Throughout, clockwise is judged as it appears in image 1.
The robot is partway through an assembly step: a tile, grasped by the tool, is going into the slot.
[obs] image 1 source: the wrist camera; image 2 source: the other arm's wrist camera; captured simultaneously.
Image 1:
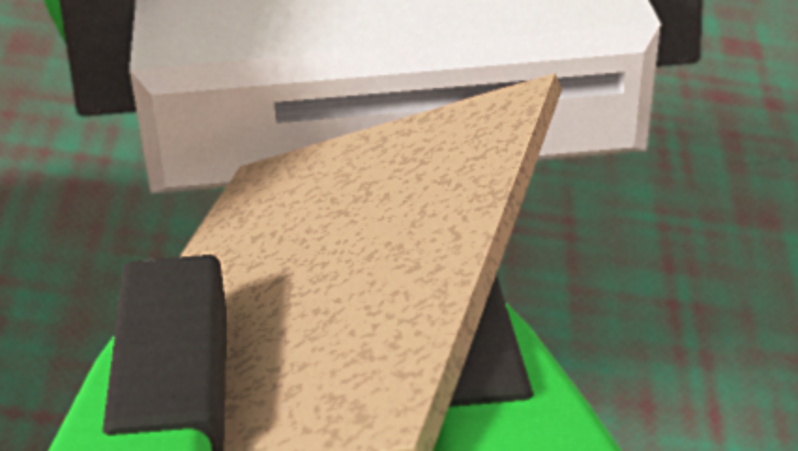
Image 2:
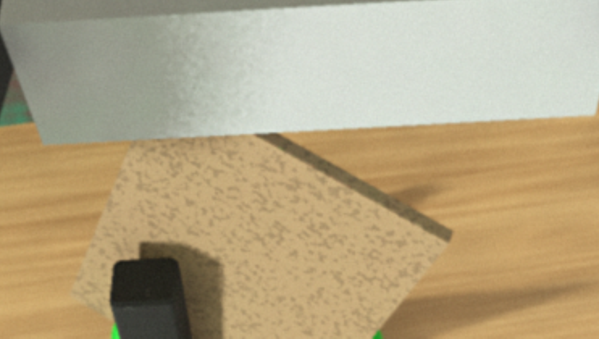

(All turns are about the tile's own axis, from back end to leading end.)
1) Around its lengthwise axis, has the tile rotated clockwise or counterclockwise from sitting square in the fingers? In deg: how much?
Counterclockwise, 24°
